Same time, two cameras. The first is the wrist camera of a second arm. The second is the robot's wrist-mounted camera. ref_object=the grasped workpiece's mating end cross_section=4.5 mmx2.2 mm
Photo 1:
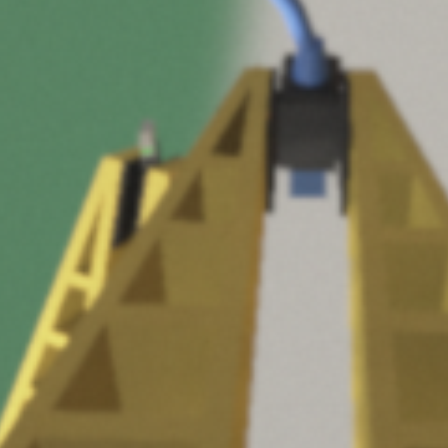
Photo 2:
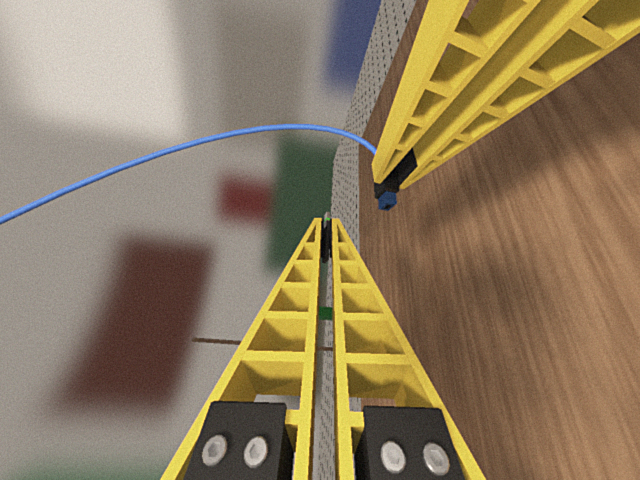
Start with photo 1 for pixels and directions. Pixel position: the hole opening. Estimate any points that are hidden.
(308, 180)

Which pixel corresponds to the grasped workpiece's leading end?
(146, 126)

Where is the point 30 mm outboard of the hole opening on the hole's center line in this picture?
(306, 284)

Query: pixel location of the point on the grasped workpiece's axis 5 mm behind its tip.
(149, 145)

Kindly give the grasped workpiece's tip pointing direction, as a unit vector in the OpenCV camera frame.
[0.03, -0.74, -0.68]

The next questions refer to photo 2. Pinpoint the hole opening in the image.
(387, 207)

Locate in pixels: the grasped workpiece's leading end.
(327, 213)

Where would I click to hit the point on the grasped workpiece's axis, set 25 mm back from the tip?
(325, 253)

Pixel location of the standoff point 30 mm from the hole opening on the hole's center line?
(391, 257)

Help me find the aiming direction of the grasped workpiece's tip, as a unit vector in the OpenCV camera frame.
[0.05, -0.92, 0.39]

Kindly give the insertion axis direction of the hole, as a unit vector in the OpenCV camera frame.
[0.04, -0.93, 0.35]

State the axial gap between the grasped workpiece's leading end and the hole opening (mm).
2.7 mm

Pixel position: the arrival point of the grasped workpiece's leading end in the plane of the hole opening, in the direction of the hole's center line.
(327, 209)

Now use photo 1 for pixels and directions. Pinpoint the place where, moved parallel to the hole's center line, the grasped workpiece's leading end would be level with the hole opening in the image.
(145, 115)

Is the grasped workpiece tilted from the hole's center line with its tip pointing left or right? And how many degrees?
Right, 2°

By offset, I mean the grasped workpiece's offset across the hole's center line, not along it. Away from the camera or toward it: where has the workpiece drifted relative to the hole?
Away from it

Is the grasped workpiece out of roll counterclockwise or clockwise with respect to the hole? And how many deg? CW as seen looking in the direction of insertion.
Hard to tell from this view: somewhere between 9° clockwise and 27° counterclockwise. I'd look again from closer, or from another side.
